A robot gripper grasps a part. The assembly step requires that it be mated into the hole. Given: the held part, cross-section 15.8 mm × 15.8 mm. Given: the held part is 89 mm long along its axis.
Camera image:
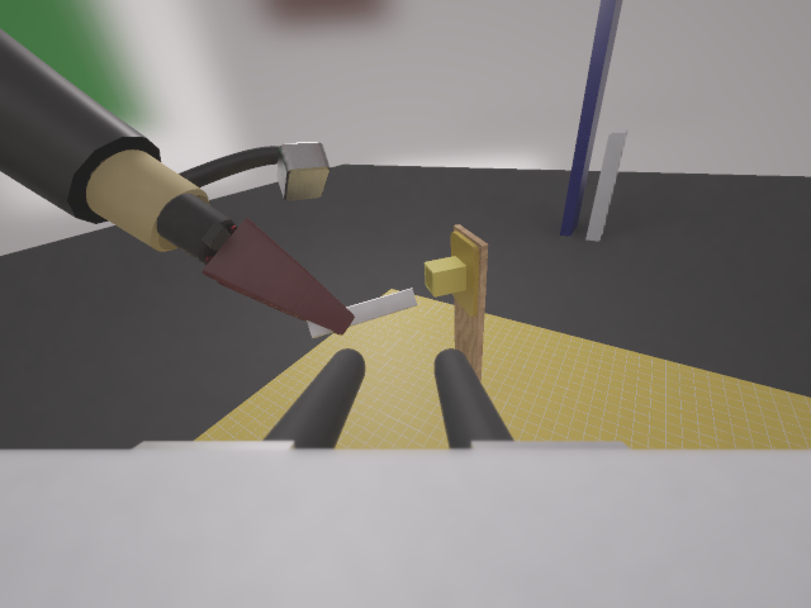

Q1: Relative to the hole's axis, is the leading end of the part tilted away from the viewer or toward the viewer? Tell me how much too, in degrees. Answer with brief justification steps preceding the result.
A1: If it were straight, the part would be seen about 78° from end-on
It's seen about 72° from end-on
Its back end leans 78 - 72 = 6° toward the viewer, so its leading end points away from the viewer
So: away, 6°
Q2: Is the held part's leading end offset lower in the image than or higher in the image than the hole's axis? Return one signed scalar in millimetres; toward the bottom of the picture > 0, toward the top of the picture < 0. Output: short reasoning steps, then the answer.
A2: Leading end at (412, 297), hole at (429, 279)
Gap along the axis ≈ 16.5 mm
Pushed straight in, it lands at (430, 293)
Its miss has a component of 14.1 px toward the bottom of the picture
Scale that way ≈ 1.15 px/mm
Offset = 14.1 / 1.15 = 12.3 mm
So: 12.3
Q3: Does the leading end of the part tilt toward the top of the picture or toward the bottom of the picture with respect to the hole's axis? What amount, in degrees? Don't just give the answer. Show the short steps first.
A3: Leading end at (412, 297)
50 mm back along its center line: (356, 314)
If it were straight, that would be at (355, 310)
The difference has a component of 4.1 px toward the bottom of the picture
At about 1.21 px/mm, that's 4.1 / 1.21 = 3.4 mm
Its back end leans asin(3.4 / 50) = 4° that way, so its leading end points toward the top of the picture
So: up, 4°
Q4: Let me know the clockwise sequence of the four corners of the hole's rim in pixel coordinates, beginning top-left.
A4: (425, 265), (432, 274), (433, 293), (426, 284)
